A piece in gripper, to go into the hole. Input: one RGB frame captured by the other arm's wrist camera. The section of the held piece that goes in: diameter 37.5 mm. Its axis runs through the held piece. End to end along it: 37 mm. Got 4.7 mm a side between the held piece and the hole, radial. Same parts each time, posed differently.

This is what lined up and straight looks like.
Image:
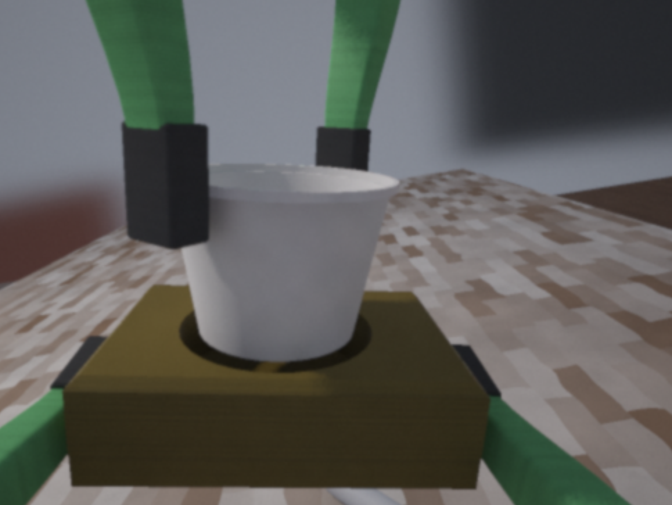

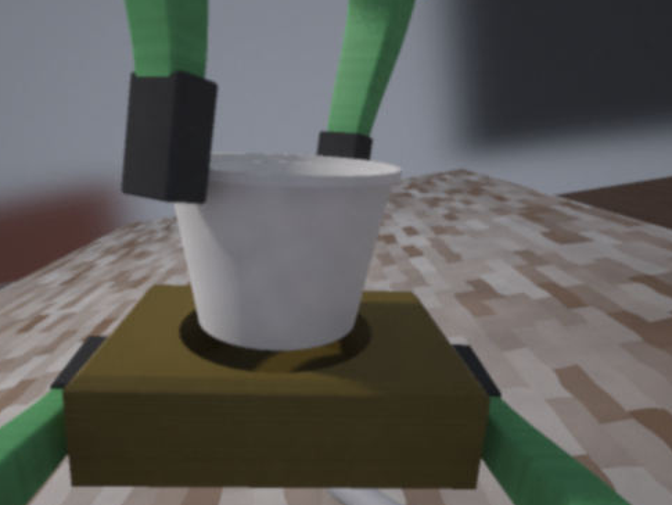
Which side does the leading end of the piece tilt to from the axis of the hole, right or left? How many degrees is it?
0°

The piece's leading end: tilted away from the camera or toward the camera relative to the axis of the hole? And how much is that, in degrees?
0°

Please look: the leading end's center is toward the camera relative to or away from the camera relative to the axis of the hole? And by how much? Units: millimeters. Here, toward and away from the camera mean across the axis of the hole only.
toward, 1 mm

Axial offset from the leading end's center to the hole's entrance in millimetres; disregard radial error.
3 mm

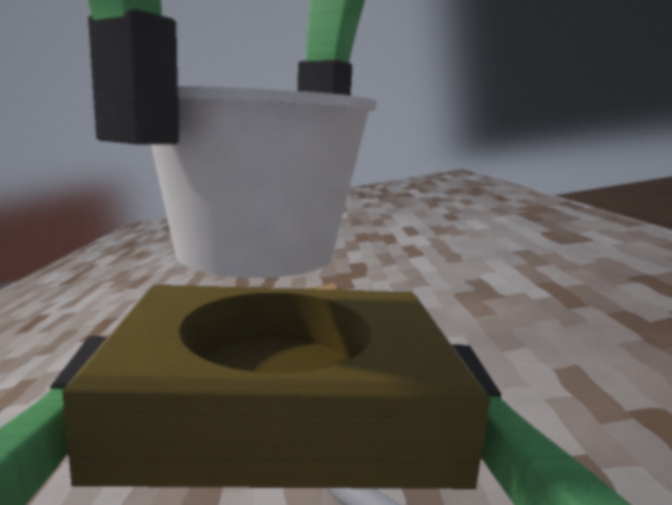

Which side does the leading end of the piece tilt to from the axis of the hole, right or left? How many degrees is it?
0°

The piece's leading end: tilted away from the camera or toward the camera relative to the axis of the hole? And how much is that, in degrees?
0°

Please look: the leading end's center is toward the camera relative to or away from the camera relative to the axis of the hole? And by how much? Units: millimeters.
away, 4 mm

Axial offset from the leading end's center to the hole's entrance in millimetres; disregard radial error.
17 mm
